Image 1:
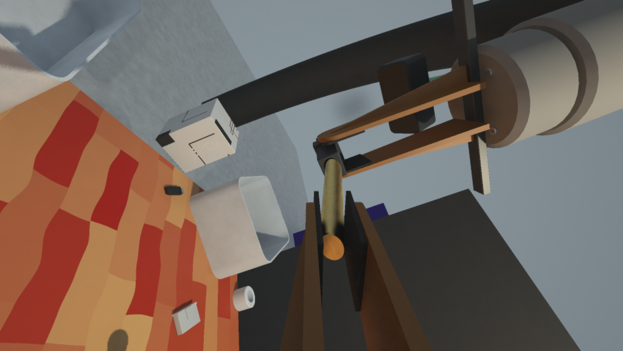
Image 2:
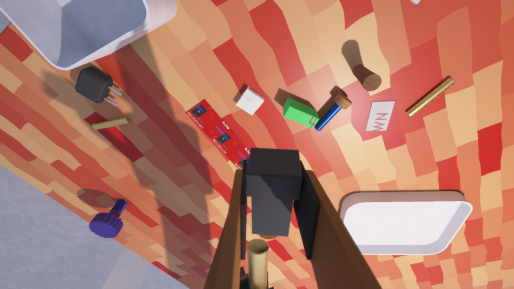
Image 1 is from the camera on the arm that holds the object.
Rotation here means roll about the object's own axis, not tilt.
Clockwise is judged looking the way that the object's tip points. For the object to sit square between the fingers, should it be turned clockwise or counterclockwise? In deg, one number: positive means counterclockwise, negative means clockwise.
-21
